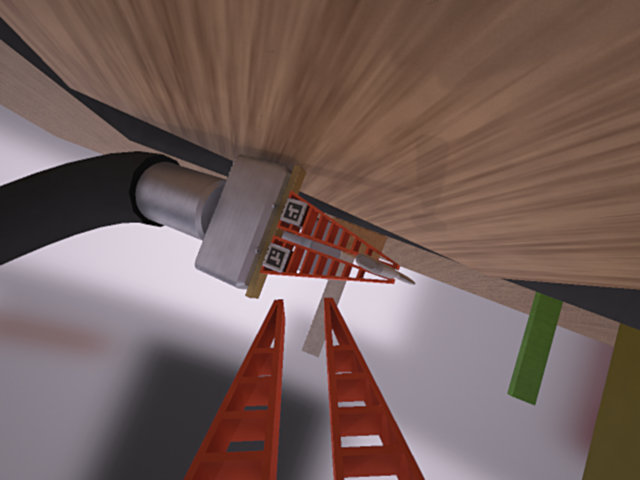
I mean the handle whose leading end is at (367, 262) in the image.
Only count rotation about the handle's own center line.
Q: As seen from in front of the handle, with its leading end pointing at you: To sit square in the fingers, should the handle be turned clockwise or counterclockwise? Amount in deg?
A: 8° counterclockwise
